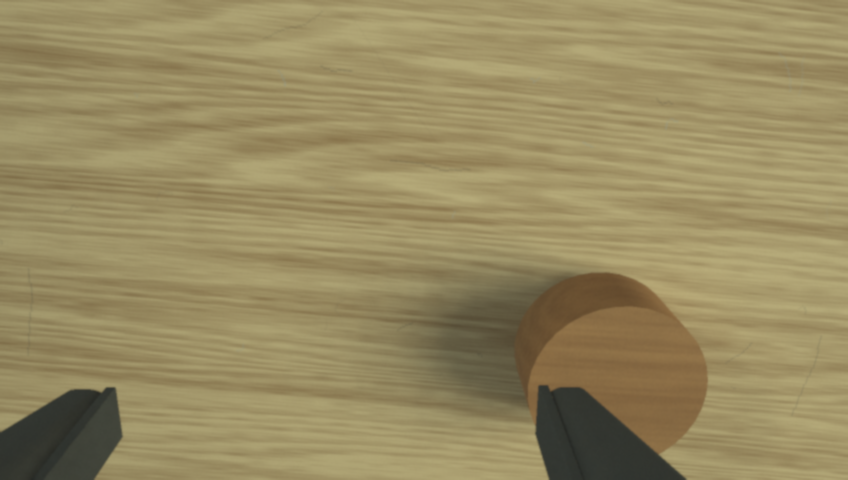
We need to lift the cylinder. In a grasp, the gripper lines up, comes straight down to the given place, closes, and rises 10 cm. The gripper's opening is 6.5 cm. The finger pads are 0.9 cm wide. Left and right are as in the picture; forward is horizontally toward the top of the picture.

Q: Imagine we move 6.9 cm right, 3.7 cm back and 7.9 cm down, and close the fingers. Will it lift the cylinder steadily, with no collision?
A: Yes

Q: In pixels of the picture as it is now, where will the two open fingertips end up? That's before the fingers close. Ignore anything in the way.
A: [495, 373] and [725, 372]
